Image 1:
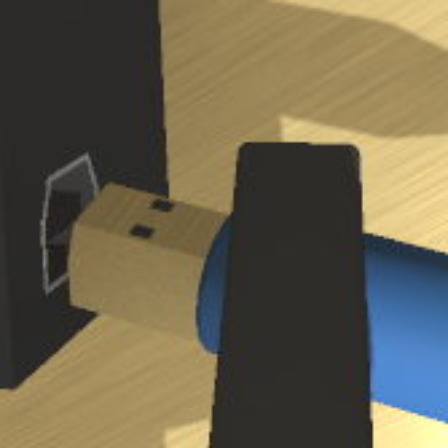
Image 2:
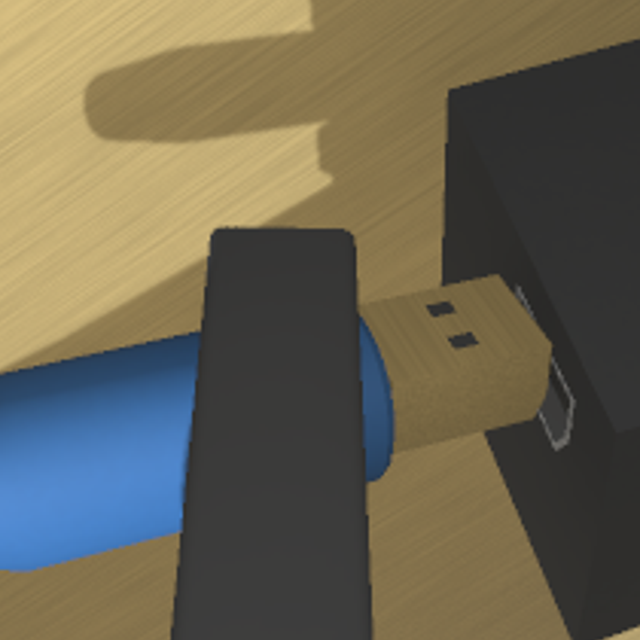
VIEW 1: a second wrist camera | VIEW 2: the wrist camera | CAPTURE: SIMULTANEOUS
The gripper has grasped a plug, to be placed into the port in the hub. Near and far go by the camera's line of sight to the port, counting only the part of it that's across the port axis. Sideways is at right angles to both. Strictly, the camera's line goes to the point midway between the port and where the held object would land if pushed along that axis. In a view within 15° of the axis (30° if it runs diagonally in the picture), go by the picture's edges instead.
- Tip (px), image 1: (91, 237)
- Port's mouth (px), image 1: (71, 218)
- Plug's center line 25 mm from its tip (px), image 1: (379, 318)
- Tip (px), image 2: (522, 350)
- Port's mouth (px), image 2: (541, 376)
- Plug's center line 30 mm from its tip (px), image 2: (99, 450)
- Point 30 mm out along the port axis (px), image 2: (122, 506)
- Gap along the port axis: 0.10 cm
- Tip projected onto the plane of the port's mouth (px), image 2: (535, 346)
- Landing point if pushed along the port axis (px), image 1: (80, 236)

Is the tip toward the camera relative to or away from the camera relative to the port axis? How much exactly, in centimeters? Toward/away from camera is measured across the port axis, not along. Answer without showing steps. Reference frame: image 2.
Toward, 0.12 cm

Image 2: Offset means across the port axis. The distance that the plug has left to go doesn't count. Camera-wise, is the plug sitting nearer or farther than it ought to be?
nearer

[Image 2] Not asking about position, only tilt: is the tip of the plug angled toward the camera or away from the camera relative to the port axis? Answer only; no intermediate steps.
Away

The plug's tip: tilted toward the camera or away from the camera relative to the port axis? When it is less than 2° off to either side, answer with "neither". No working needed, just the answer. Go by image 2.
Away

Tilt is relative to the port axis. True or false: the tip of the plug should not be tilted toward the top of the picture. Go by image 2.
False

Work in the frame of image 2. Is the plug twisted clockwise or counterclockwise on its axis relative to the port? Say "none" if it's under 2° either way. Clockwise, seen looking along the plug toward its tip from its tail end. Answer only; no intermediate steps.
Counterclockwise
